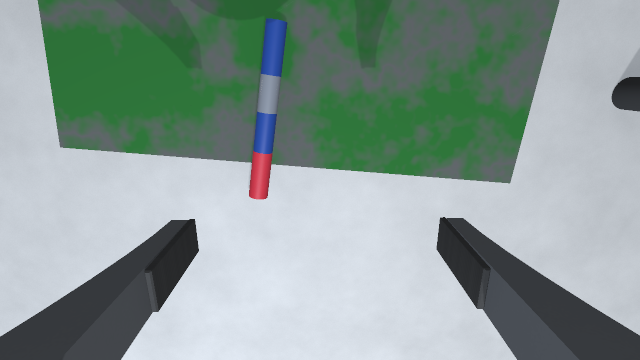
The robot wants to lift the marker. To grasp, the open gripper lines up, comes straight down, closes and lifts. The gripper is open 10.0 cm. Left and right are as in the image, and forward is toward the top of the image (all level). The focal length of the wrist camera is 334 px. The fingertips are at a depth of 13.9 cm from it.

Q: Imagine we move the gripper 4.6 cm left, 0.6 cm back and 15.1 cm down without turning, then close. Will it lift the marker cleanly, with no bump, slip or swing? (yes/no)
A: yes

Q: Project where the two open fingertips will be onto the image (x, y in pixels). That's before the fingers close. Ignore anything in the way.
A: (204, 160) and (321, 159)
